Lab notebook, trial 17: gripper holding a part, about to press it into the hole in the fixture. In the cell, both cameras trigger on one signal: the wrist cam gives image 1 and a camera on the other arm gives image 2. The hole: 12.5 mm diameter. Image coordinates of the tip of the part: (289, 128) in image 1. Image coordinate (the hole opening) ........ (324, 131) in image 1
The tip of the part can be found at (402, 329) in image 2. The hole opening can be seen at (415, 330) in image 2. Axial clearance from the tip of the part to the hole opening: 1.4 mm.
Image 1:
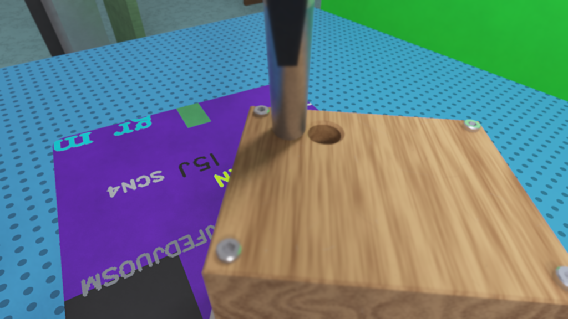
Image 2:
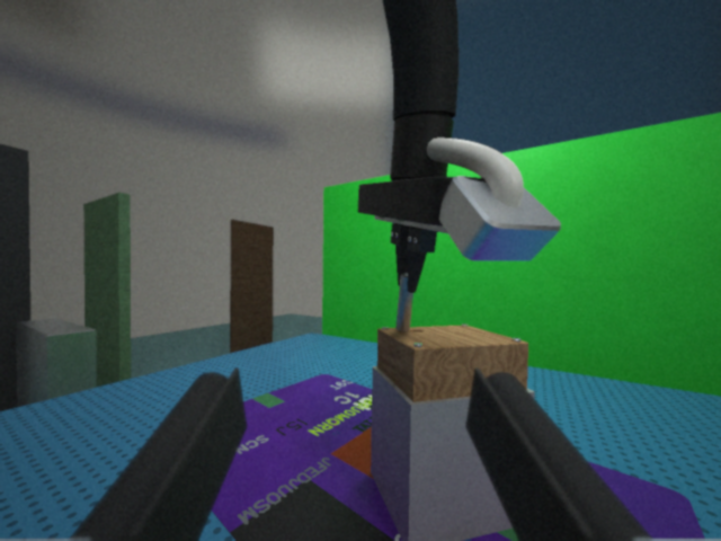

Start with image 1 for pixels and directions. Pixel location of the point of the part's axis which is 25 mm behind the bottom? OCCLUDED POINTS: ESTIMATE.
(288, 74)
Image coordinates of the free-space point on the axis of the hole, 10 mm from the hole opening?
(328, 108)
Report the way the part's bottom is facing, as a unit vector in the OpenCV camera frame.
[0.02, 0.56, 0.83]
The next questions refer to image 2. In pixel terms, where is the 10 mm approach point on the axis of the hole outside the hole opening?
(415, 318)
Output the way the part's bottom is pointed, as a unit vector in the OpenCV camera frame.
[-0.05, 0.96, 0.27]
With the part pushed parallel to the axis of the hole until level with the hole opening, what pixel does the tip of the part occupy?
(402, 331)
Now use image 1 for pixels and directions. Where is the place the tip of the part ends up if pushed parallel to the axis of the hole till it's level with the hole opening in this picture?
(288, 131)
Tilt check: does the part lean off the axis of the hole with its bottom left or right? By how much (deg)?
right, 1 degree
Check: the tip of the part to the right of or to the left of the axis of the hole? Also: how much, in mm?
left, 13.0 mm
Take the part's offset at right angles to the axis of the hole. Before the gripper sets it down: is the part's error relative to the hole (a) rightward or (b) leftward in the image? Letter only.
b
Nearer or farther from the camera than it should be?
nearer
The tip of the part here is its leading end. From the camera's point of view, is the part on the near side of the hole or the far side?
The near side.
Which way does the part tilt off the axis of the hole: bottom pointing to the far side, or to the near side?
far side
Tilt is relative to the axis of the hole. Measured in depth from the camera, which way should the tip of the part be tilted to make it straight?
Toward the camera
